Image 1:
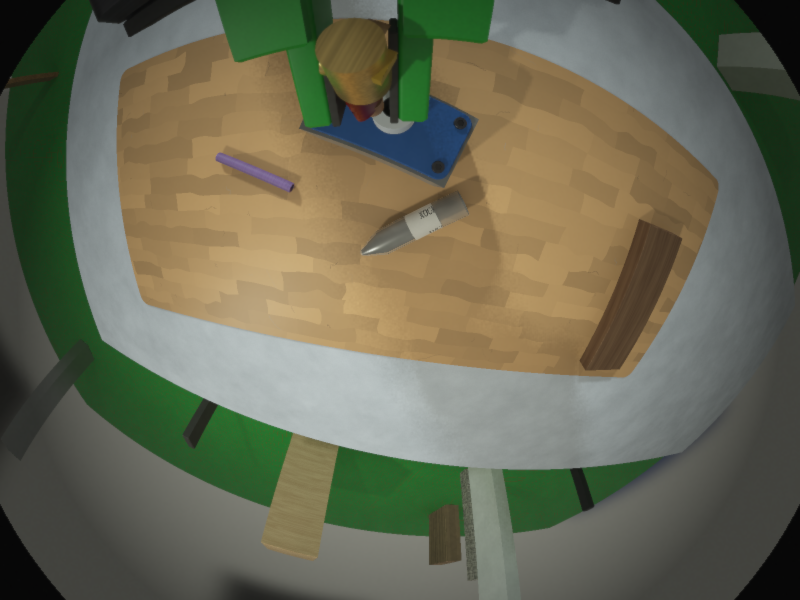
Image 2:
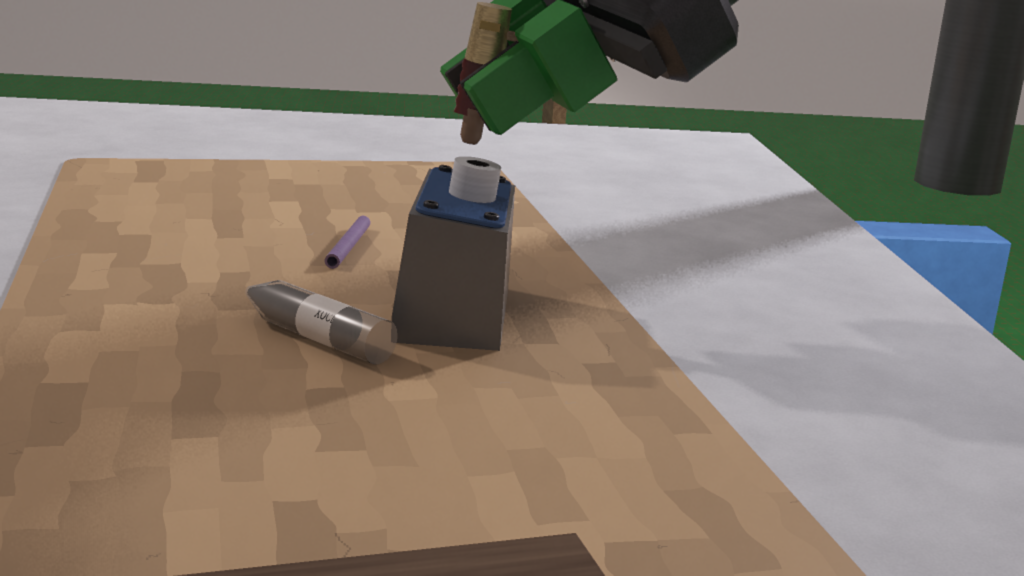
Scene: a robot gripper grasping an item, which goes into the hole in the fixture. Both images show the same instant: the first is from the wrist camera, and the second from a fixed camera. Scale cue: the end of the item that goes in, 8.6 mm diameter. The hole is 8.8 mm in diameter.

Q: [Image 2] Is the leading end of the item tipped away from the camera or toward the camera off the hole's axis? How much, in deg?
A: 0 degrees
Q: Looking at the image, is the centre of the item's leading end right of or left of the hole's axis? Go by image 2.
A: left
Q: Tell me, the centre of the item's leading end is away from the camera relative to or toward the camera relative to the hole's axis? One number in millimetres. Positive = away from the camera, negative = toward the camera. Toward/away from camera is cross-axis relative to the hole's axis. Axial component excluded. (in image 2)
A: 6.4
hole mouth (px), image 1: [393, 106]
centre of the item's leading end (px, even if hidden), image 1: [372, 107]
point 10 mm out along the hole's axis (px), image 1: [393, 100]
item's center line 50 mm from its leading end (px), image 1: [352, 51]
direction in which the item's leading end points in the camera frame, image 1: [-0.01, -0.42, 0.91]
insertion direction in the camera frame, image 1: [-0.01, -0.42, 0.91]
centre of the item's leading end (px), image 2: [469, 142]
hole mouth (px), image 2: [478, 163]
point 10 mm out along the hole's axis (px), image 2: [482, 138]
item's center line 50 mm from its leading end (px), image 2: [492, 14]
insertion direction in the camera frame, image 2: [-0.18, 0.93, 0.33]
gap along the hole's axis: 6.0 mm
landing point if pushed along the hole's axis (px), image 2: [467, 157]
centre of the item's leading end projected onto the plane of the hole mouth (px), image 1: [373, 111]
